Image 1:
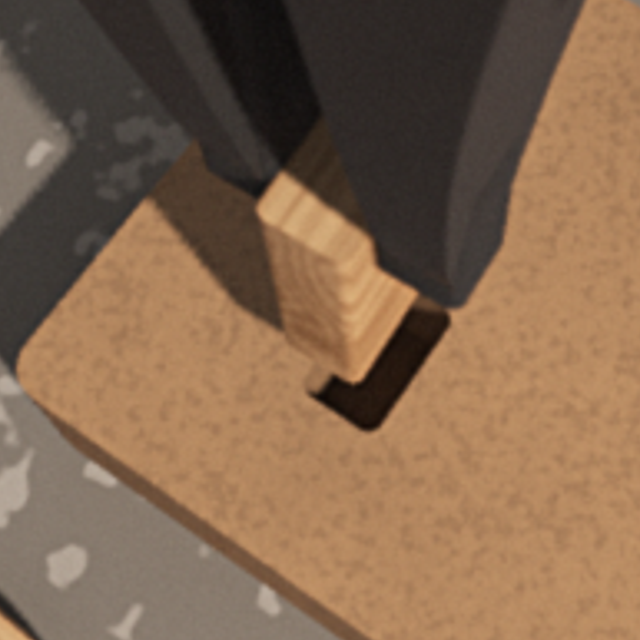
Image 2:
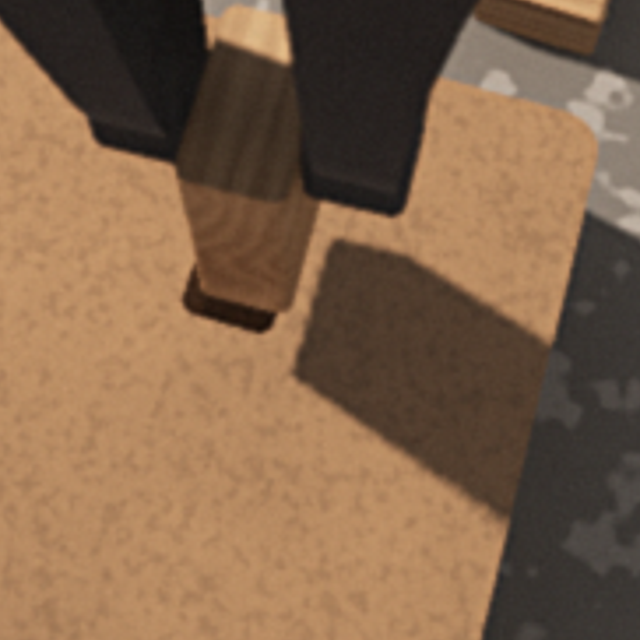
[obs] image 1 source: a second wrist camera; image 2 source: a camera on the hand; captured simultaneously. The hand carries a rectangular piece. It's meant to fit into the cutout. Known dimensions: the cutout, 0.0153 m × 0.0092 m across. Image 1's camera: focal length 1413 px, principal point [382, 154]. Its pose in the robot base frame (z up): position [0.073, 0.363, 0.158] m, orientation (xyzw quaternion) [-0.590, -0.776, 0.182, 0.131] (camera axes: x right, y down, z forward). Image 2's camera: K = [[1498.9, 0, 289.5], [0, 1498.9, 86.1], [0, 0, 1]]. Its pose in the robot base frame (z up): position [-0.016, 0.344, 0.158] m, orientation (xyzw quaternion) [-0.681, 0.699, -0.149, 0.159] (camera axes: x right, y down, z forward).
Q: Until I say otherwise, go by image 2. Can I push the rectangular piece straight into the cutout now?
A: No. Turn the rectangular piece 2° clockwise, as seen from its top. Move the rectangular piece 1.8 mm left and 1.5 mm away from the camera. Then guide it straight in.
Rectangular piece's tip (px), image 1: [360, 301]
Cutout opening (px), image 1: [377, 351]
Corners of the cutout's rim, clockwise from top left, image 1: [382, 268], [457, 315], [373, 438], [296, 387]
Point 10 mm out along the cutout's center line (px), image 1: [376, 318]
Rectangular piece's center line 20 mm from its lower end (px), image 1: [353, 214]
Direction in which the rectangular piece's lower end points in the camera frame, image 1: [0.01, 0.45, 0.89]
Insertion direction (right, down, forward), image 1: [0.01, 0.44, 0.90]
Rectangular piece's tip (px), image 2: [265, 228]
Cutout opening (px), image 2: [248, 250]
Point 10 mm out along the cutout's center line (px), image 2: [243, 214]
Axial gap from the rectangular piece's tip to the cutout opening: 9.6 mm
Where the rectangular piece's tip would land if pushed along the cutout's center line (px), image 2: [268, 262]
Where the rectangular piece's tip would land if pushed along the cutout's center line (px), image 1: [362, 334]
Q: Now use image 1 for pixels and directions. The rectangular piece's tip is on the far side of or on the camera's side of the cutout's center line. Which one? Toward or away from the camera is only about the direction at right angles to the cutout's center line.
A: Far side
